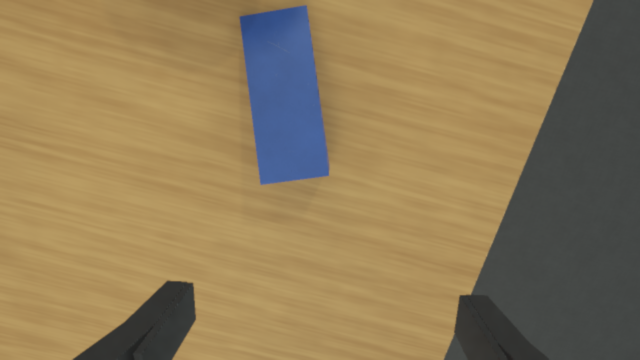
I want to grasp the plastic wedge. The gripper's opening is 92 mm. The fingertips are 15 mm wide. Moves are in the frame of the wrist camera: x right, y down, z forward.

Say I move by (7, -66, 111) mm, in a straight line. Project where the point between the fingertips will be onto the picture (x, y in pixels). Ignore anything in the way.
(332, 149)

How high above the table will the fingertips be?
41 mm

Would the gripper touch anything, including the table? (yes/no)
no

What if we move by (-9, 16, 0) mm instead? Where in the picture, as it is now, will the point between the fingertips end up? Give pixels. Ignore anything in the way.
(298, 352)

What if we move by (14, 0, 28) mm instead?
(355, 283)

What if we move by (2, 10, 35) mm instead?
(327, 301)

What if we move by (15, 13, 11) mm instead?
(363, 329)

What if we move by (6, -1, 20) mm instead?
(337, 285)

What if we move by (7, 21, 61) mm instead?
(336, 303)
